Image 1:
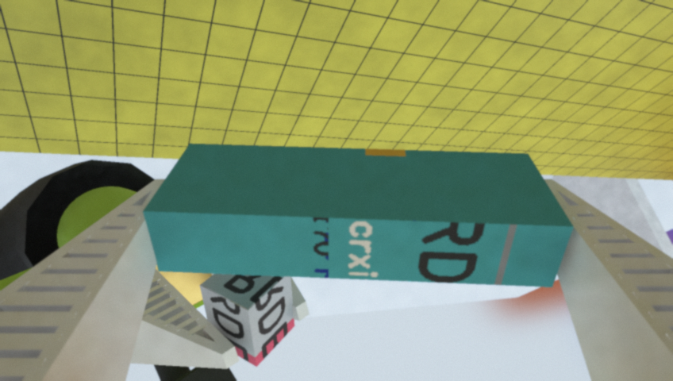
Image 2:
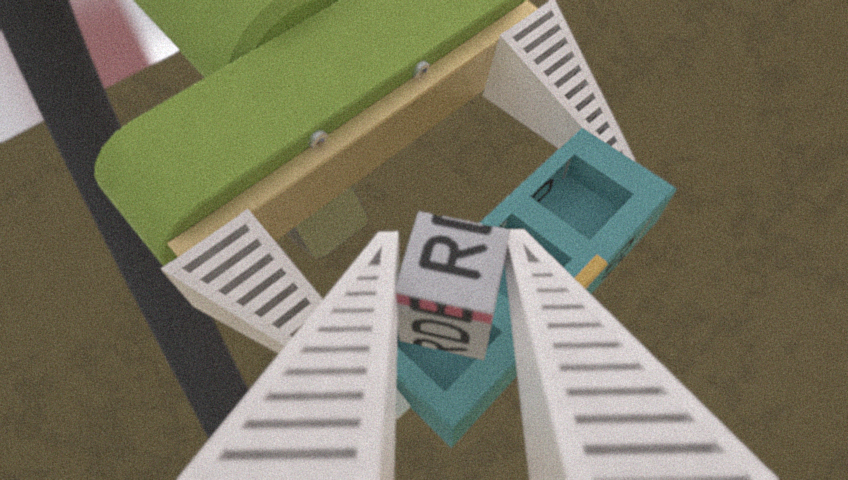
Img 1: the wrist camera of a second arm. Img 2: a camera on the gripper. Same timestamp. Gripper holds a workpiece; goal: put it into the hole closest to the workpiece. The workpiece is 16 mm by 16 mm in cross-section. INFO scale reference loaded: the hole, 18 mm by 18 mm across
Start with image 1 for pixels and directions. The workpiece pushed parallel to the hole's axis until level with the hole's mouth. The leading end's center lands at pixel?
(239, 232)
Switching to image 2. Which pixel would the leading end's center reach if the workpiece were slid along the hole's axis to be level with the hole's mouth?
(449, 339)
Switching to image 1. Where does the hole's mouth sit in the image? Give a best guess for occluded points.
(237, 237)
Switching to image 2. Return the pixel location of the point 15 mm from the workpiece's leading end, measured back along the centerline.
(453, 275)
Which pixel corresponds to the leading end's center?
(451, 312)
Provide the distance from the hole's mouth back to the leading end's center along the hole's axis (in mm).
14
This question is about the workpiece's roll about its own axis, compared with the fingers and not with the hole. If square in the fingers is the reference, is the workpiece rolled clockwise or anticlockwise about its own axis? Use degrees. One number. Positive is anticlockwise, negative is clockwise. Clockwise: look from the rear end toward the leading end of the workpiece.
-15
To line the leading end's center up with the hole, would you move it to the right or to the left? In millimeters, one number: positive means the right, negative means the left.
-1
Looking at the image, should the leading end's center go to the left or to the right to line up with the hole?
left
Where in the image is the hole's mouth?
(443, 333)
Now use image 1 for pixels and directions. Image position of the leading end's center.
(245, 277)
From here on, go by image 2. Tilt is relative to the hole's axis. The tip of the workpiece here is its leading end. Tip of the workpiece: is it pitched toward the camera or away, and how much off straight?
Toward, 2°
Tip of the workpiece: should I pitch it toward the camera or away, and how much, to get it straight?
Away, 2°
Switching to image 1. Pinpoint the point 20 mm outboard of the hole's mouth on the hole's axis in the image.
(246, 299)
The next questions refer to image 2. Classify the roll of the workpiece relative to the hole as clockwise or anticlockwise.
anticlockwise
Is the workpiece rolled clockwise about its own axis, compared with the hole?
no
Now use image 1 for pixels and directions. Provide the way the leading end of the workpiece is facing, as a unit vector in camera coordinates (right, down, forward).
[-0.01, -0.85, -0.52]
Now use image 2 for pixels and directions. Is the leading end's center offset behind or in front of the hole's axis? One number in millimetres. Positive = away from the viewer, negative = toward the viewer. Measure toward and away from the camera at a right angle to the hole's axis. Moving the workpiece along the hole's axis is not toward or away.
-1
